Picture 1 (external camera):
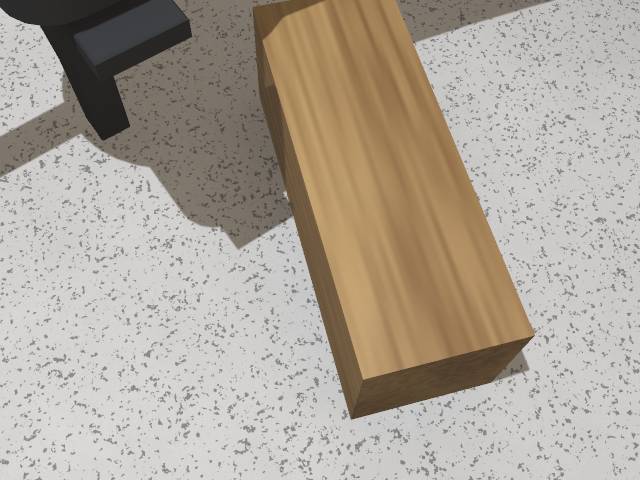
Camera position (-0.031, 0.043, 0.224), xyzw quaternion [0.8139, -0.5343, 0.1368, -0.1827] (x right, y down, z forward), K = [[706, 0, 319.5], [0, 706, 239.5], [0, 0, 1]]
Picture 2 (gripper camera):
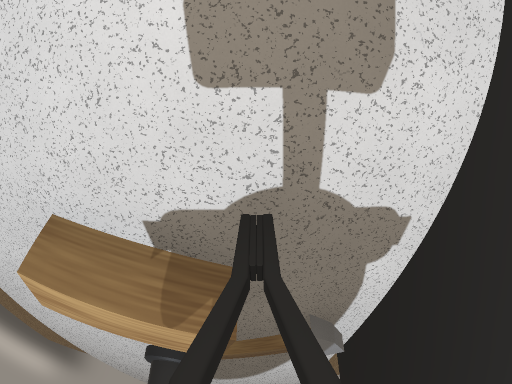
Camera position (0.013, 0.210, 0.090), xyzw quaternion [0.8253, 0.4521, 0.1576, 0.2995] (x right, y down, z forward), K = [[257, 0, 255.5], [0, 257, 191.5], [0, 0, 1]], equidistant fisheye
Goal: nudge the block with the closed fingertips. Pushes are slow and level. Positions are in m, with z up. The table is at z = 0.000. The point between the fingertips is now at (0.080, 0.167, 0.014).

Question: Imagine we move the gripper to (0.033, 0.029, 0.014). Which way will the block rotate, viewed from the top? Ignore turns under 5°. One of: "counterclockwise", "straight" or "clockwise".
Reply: counterclockwise

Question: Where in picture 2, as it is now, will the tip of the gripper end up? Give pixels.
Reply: (50, 249)

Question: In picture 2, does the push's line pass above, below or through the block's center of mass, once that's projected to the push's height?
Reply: Above it
